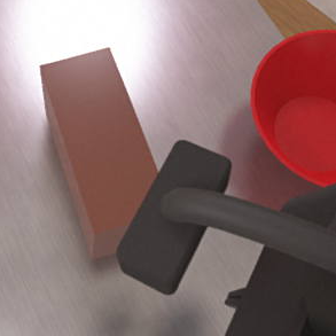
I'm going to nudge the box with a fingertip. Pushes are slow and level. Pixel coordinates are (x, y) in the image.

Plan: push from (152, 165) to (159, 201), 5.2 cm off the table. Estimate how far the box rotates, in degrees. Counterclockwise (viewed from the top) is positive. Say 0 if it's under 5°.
0
